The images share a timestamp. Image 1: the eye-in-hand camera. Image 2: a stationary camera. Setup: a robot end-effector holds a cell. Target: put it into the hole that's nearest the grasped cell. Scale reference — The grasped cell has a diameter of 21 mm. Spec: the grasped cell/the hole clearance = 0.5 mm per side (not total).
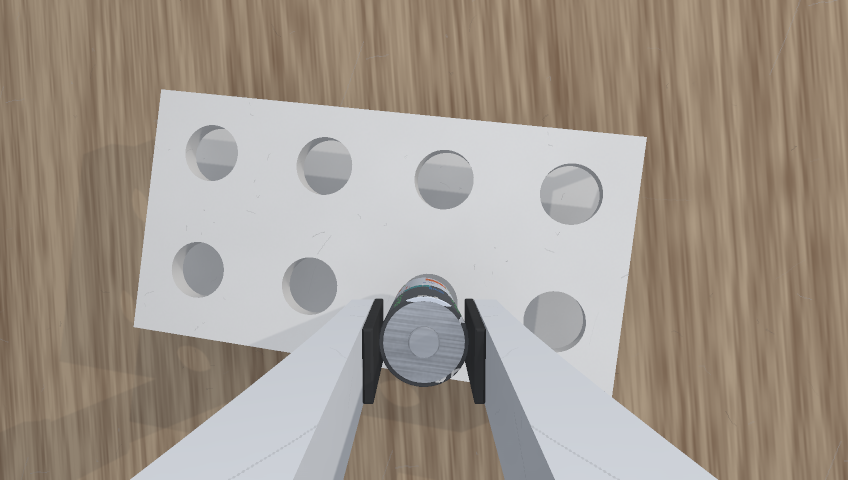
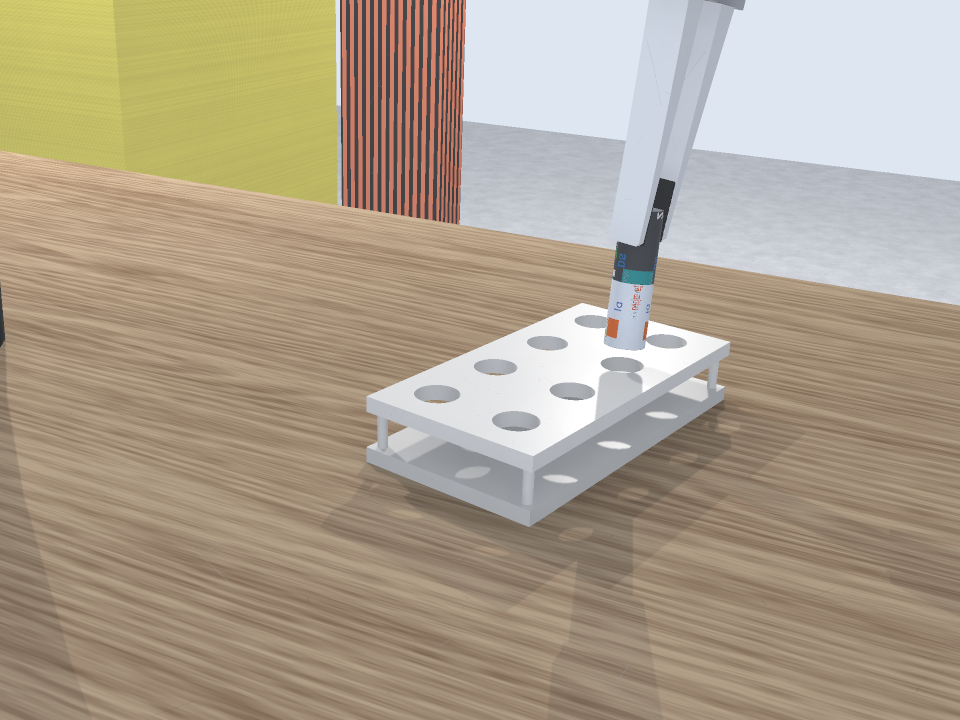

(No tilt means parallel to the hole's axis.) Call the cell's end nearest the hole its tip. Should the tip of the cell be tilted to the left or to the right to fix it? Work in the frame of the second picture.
The tip should be tilted to the right.
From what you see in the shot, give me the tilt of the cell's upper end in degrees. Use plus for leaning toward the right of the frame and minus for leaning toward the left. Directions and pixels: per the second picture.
3°
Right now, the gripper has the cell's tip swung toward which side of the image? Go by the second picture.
Left
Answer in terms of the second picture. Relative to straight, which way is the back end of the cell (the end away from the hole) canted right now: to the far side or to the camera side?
Far side
